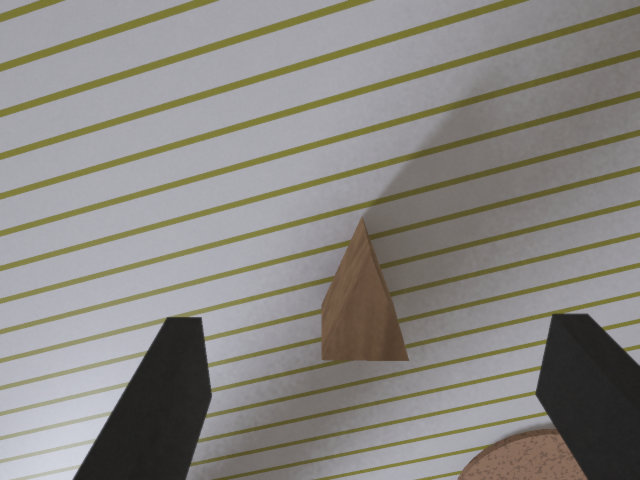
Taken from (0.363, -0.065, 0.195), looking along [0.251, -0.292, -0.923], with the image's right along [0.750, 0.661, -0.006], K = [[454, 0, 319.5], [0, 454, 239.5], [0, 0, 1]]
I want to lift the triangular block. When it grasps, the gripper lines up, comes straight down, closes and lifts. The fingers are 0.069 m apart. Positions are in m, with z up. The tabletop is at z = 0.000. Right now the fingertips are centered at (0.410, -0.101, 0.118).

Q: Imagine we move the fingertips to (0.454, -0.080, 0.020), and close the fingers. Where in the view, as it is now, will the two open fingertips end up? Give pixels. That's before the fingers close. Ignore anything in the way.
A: (378, 237) and (544, 235)

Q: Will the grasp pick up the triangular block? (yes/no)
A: no
